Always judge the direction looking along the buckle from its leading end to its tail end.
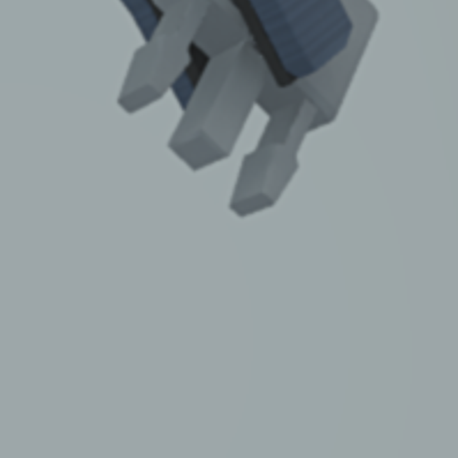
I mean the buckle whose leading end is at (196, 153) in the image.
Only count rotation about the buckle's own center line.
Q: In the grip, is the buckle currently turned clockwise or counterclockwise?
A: Counterclockwise
